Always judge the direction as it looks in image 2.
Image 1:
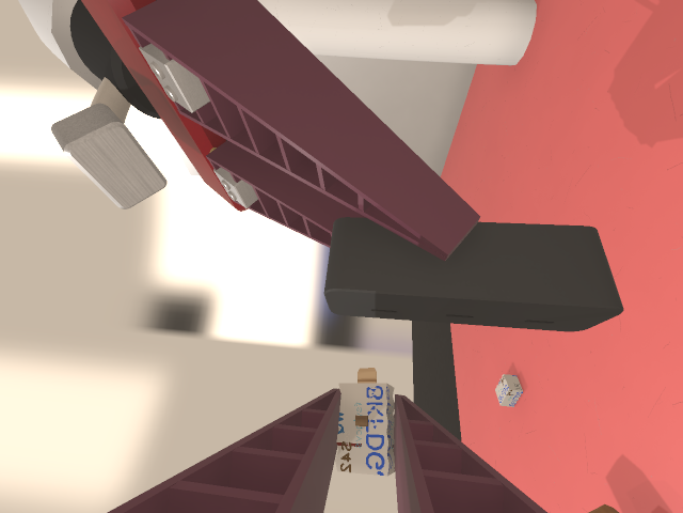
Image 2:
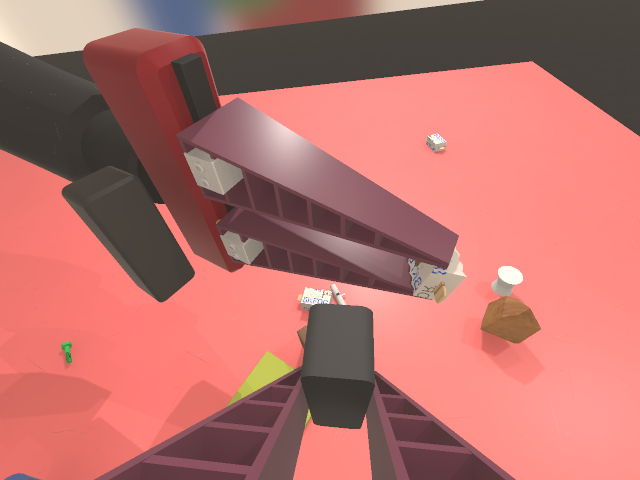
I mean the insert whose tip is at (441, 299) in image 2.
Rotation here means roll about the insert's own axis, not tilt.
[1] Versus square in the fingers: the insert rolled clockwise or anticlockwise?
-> Clockwise
